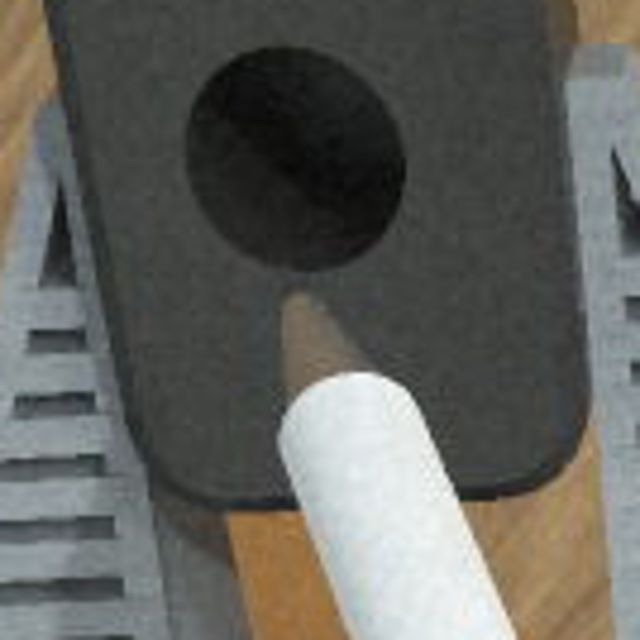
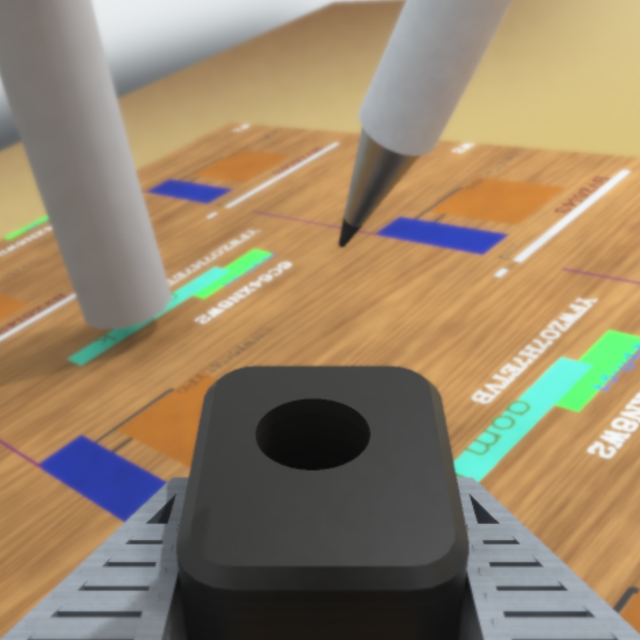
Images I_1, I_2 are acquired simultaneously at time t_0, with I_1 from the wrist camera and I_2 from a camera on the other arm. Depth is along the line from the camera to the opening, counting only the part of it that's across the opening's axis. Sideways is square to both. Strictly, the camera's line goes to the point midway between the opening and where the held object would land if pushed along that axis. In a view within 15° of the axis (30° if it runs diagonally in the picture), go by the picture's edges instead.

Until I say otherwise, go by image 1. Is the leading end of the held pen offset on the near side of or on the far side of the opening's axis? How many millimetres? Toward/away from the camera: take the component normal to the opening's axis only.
Near side, 2 mm
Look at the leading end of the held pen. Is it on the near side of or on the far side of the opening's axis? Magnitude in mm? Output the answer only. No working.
Near side, 2 mm
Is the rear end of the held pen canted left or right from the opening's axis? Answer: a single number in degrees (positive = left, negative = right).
-26
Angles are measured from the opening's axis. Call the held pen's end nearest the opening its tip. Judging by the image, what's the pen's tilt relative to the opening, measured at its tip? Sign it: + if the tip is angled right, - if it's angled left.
-26°
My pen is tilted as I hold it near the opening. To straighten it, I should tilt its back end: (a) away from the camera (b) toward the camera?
b
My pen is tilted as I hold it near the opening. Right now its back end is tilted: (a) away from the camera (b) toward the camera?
a
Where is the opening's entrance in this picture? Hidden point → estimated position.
[295, 161]
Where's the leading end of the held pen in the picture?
[285, 271]
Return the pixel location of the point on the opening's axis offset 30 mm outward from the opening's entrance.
[222, 285]
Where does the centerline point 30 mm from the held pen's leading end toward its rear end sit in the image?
[403, 565]
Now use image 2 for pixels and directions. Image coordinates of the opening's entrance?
[312, 432]
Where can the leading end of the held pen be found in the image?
[341, 245]
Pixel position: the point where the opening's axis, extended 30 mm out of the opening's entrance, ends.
[311, 223]
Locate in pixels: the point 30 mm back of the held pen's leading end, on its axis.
[450, 16]
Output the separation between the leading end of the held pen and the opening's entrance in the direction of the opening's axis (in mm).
27 mm
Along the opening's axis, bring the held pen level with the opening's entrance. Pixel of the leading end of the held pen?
[339, 433]
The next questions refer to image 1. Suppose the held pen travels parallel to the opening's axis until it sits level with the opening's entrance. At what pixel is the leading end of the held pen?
[345, 160]
